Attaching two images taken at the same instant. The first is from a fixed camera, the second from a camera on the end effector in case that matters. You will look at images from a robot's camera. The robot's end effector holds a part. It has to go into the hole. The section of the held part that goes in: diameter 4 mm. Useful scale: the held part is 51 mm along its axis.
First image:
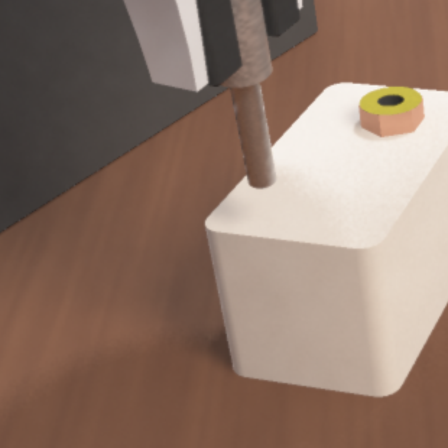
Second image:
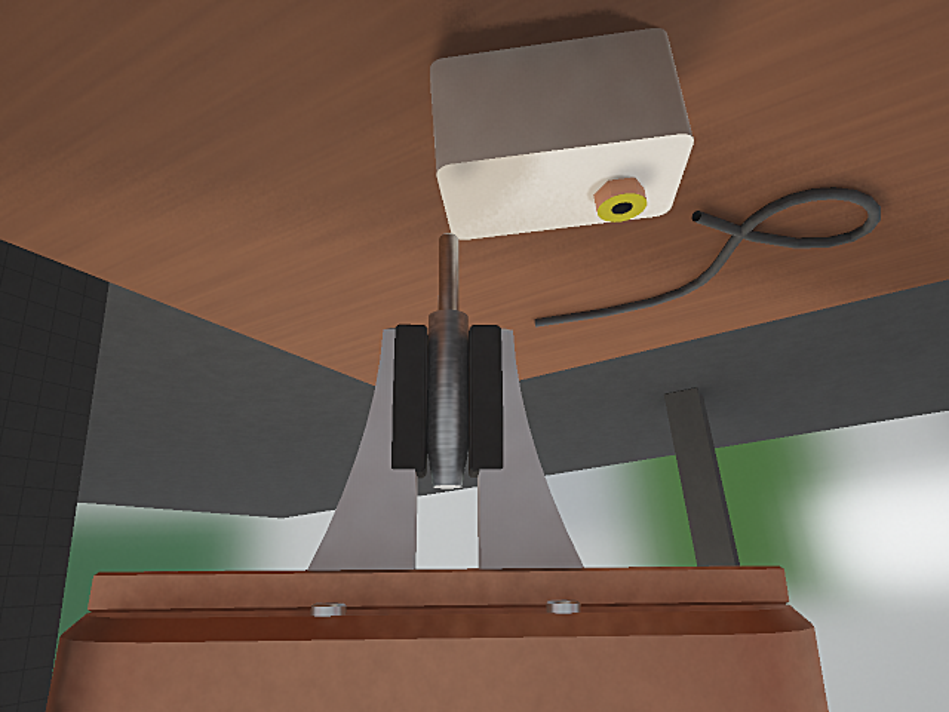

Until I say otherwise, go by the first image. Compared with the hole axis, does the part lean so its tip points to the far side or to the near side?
Far side

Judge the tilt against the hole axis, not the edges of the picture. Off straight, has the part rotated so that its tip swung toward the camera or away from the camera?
Away from the camera

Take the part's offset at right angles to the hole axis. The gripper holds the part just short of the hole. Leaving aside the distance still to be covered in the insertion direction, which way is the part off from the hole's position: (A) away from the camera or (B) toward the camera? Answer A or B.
B

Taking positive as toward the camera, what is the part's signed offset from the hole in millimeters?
+30.7 mm
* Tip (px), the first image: (263, 183)
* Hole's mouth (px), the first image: (390, 100)
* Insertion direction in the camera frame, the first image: [0.04, 0.87, 0.49]
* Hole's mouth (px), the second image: (622, 208)
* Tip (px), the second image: (448, 236)
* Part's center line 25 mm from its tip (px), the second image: (448, 350)
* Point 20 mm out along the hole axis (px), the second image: (638, 292)
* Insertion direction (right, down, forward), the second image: [-0.08, -0.93, 0.35]
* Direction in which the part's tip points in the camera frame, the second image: [-0.01, -0.95, 0.32]
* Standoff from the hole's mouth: 4.6 mm
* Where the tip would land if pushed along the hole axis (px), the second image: (447, 217)
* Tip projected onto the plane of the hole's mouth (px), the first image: (267, 211)

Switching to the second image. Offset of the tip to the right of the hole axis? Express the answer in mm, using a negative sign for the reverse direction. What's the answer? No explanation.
-36.3

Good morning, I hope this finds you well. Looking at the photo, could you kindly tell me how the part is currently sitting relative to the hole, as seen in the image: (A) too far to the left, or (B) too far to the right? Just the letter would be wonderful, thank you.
A

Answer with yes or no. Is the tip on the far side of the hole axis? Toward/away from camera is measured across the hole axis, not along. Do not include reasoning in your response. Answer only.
No
